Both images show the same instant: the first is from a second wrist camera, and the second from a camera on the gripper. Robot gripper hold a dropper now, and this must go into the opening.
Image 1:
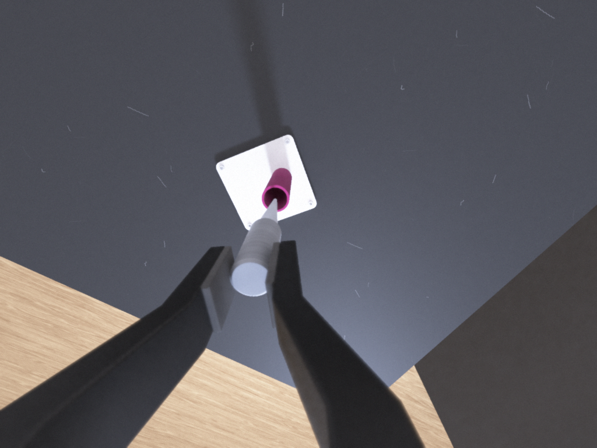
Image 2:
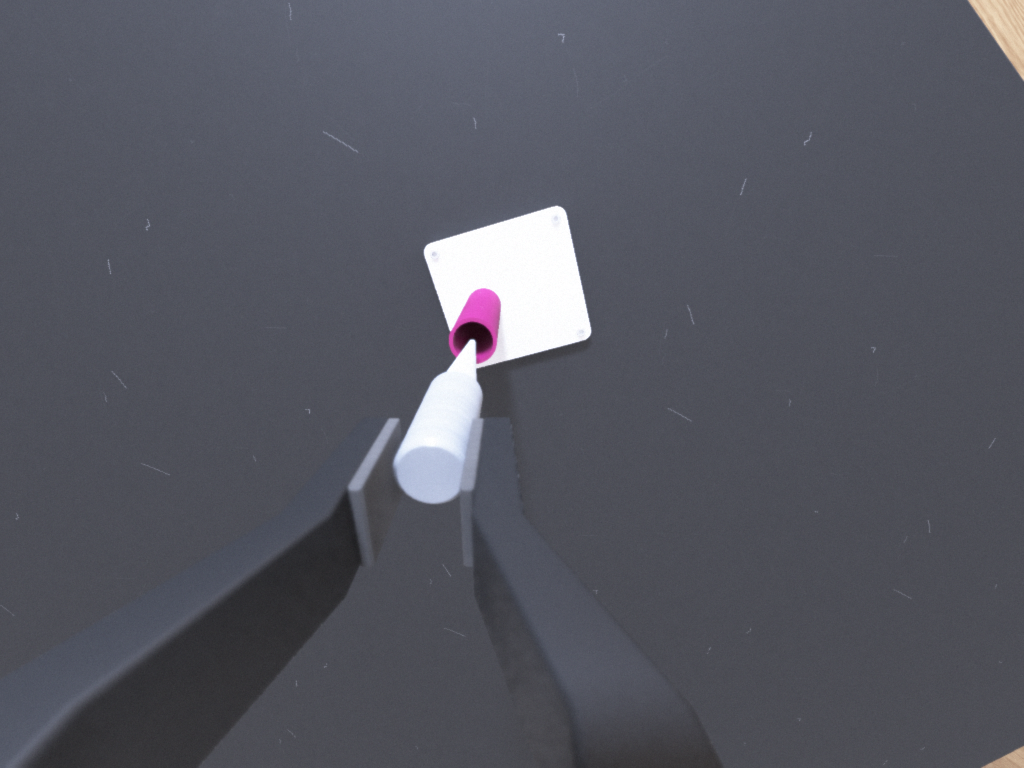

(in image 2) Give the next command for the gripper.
It's lined up and straight, so guide it straight in.
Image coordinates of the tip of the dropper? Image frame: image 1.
(275, 200)
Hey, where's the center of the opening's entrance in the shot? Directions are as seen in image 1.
(275, 199)
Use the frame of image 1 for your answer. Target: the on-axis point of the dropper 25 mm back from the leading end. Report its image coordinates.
(271, 212)
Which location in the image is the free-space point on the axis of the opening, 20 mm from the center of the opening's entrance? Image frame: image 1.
(272, 208)
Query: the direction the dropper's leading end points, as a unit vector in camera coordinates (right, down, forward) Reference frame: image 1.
[0.00, -0.37, 0.93]
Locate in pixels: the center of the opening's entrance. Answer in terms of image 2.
(472, 341)
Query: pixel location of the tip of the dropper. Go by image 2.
(472, 342)
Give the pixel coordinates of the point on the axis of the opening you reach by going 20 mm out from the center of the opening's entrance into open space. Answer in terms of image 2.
(468, 357)
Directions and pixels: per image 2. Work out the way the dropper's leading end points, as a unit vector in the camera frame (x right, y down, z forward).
[0.00, -0.37, 0.93]
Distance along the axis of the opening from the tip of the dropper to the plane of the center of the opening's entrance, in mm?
2.4 mm
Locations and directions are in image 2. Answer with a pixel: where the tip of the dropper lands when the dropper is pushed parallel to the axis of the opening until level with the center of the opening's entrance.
(472, 340)
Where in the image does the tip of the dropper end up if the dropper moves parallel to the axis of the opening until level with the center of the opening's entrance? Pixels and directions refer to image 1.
(275, 199)
